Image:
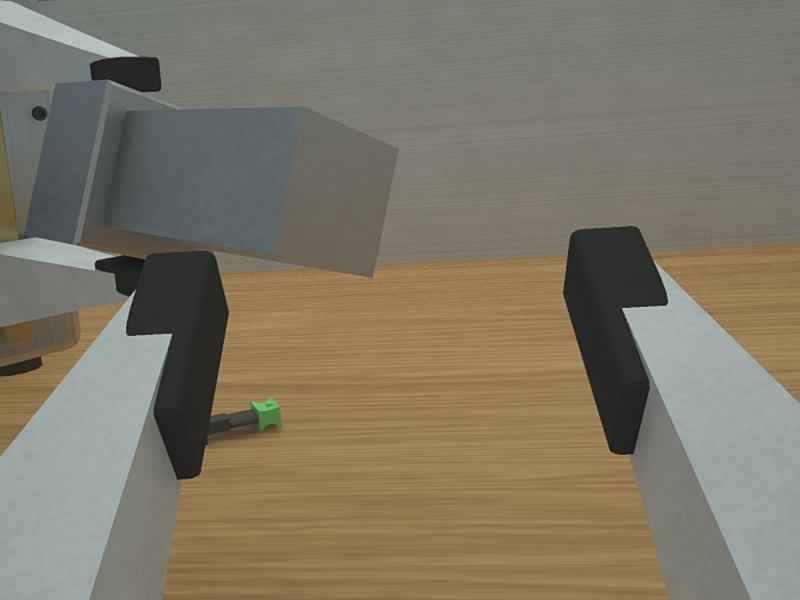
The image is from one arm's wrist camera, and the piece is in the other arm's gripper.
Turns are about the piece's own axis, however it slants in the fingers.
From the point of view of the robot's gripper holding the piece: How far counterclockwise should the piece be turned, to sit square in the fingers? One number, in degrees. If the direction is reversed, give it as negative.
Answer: -20
